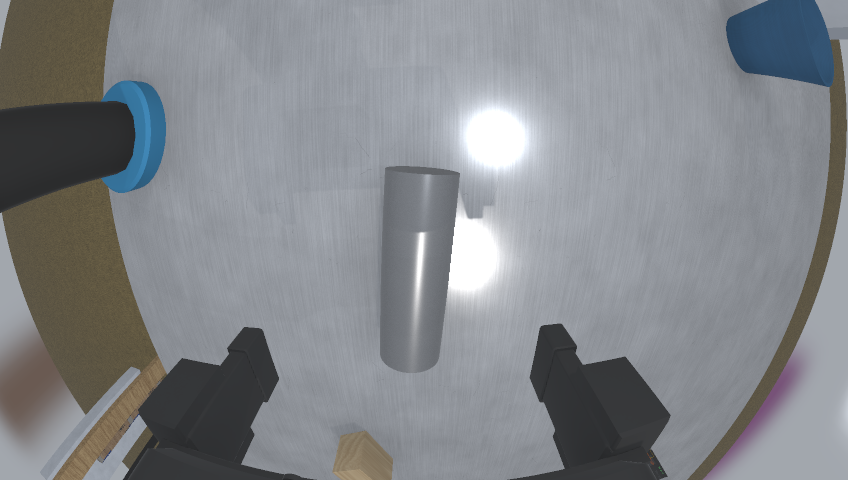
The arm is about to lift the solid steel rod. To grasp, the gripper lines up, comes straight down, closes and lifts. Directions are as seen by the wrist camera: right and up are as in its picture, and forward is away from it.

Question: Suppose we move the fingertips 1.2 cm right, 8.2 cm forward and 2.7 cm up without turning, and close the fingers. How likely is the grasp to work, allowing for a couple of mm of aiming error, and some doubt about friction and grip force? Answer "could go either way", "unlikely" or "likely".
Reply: likely

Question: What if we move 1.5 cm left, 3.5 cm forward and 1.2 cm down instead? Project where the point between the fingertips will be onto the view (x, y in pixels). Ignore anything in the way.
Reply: (374, 356)

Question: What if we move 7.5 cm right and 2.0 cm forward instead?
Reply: (568, 337)
